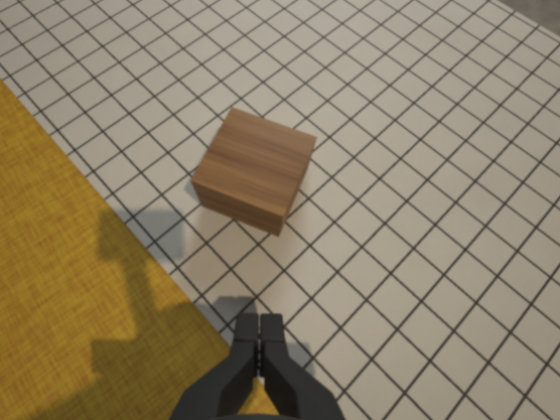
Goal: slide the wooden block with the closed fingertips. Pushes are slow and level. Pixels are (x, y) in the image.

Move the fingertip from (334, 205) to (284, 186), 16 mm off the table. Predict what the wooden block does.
It slides along with almost no turn.
